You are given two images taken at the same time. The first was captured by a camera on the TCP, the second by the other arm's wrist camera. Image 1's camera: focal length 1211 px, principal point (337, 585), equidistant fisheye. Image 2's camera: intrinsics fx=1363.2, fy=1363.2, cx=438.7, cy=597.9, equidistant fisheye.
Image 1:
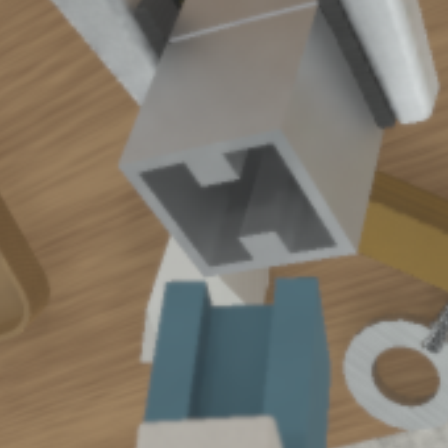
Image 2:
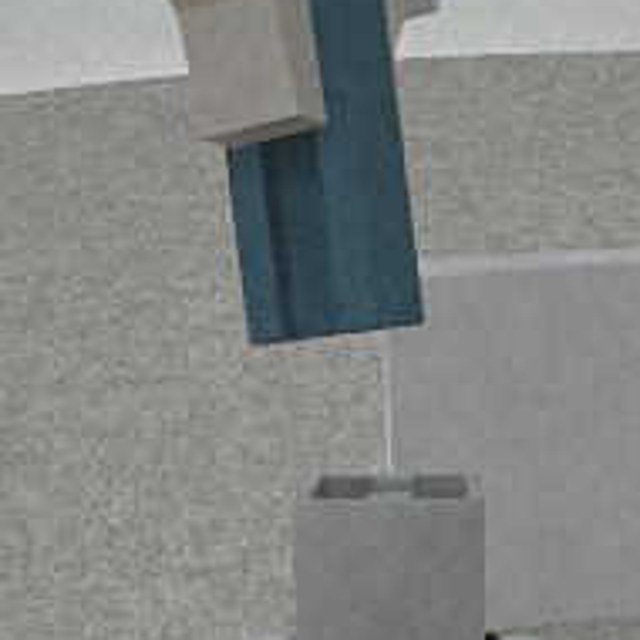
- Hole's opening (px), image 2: (391, 486)
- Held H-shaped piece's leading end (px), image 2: (339, 335)
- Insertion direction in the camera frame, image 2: [0.00, 0.97, 0.23]
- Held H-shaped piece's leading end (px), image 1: (251, 323)
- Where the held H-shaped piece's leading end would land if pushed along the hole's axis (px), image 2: (341, 486)
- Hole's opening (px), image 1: (238, 209)
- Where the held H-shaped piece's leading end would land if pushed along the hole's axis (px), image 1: (284, 201)
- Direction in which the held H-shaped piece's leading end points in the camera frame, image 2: [0.12, 0.97, 0.20]

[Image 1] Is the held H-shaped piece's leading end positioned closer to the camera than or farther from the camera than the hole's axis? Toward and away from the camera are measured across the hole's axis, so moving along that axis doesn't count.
Closer

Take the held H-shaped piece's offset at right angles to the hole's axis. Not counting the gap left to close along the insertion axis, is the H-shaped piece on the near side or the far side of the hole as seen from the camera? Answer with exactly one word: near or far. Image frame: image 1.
near

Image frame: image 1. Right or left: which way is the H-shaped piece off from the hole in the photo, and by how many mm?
Right, 4.6 mm
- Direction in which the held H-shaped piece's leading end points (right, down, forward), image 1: [0.05, -0.90, 0.43]

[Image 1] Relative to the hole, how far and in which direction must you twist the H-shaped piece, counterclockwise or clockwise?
Twist it 19° counterclockwise.

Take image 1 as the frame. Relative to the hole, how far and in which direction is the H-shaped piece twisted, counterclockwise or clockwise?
It's twisted 19° clockwise.
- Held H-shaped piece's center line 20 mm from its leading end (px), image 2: (317, 156)

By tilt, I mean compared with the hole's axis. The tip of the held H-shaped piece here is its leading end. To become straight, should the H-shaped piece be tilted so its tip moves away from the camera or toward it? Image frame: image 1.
It should be tilted so its tip moves toward the camera.

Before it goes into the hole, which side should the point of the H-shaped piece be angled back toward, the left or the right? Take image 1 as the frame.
It should be angled back toward the right.
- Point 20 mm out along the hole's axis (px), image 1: (196, 353)
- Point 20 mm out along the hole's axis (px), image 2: (390, 306)

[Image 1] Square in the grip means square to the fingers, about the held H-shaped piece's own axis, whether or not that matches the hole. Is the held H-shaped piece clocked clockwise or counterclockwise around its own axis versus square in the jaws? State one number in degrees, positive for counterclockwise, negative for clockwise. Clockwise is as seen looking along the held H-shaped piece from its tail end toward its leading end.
0
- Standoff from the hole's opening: 1.68 cm

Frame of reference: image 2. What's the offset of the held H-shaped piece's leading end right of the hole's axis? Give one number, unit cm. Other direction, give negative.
-0.56
